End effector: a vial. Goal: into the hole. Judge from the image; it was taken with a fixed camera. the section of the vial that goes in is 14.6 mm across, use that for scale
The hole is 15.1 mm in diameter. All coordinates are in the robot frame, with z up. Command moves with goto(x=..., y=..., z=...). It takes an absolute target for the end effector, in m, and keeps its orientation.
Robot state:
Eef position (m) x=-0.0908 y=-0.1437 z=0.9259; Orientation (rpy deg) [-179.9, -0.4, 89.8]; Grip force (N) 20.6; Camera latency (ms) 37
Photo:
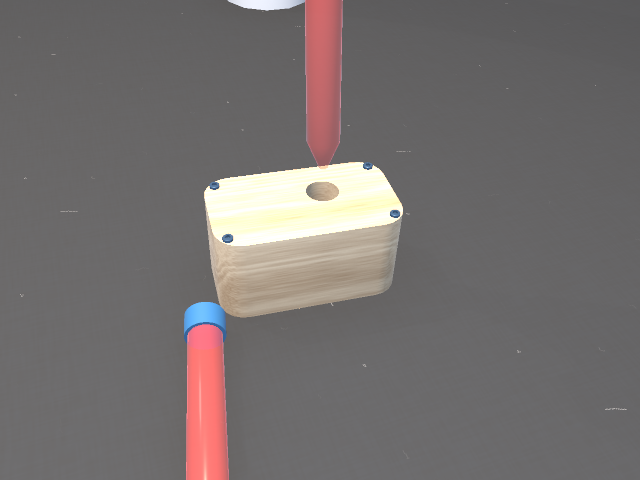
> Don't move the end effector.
goto(x=-0.0908, y=-0.1437, z=0.9259)
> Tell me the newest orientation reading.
[-179.9, -0.4, 89.8]
